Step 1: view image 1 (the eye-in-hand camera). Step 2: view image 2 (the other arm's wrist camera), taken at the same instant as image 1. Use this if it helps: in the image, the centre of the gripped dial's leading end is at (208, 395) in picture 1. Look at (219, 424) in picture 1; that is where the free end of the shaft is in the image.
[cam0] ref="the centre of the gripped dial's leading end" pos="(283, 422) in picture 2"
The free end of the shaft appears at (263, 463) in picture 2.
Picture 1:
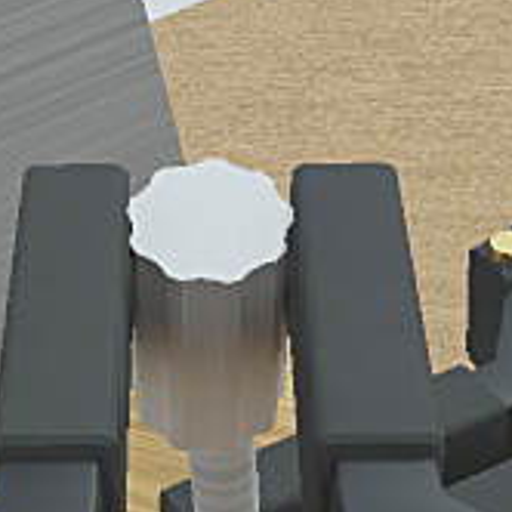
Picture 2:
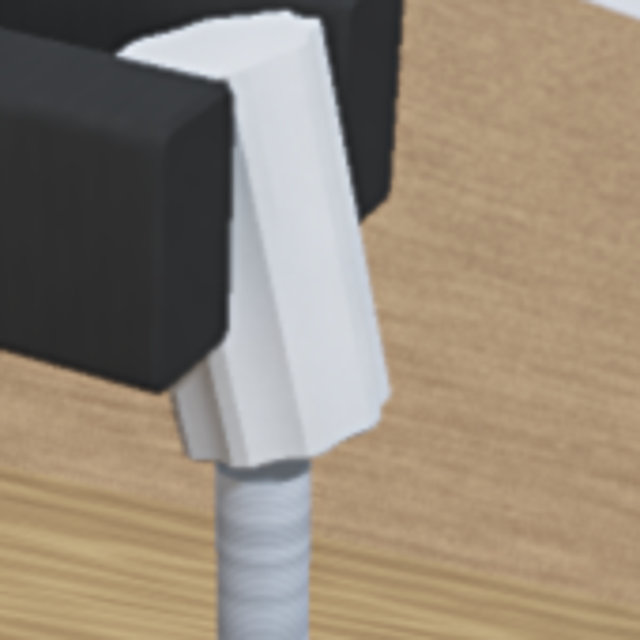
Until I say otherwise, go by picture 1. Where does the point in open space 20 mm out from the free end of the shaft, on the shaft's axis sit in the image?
(204, 252)
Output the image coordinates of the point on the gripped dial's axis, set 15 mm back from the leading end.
(209, 289)
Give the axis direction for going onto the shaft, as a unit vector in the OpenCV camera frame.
[0.08, 0.78, 0.62]
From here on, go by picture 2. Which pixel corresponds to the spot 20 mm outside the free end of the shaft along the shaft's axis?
(265, 158)
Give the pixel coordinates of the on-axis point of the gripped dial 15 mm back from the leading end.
(235, 196)
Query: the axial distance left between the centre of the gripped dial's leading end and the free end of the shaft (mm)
2.8 mm
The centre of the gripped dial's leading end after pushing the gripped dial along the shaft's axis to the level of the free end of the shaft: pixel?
(283, 461)
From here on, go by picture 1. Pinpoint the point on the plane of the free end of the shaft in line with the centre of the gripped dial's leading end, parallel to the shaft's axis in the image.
(210, 417)
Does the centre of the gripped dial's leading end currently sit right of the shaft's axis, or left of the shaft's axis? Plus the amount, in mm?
Left, 0.8 mm
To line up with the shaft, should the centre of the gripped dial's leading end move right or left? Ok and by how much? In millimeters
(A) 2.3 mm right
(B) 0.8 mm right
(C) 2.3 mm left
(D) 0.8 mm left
B
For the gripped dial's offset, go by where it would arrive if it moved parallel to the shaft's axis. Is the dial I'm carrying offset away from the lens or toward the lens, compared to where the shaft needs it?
It's offset away from the lens.
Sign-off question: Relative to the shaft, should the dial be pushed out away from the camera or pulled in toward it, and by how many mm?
In toward the camera, 1.1 mm
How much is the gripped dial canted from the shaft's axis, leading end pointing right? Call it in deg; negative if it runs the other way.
-3
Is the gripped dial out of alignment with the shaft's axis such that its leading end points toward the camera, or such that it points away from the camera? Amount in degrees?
Away, 12 degrees
